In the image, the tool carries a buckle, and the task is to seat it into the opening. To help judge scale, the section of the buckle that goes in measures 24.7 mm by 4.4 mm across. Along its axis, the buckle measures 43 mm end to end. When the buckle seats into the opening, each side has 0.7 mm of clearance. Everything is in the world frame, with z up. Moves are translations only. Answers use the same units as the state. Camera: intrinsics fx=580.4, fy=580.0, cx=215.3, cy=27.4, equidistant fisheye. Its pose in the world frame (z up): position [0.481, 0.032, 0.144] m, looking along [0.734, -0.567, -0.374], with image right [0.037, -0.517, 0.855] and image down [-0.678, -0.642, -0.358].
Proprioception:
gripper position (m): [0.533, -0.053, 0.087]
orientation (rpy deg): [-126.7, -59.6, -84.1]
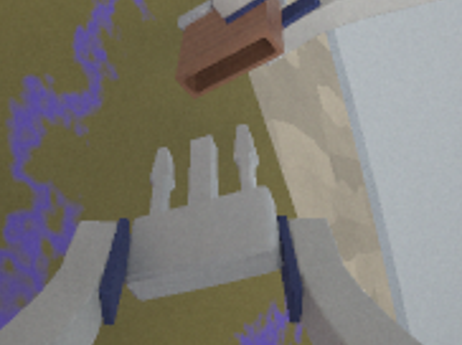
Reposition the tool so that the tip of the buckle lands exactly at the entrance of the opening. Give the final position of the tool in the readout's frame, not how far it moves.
[0.556, -0.054, 0.093]
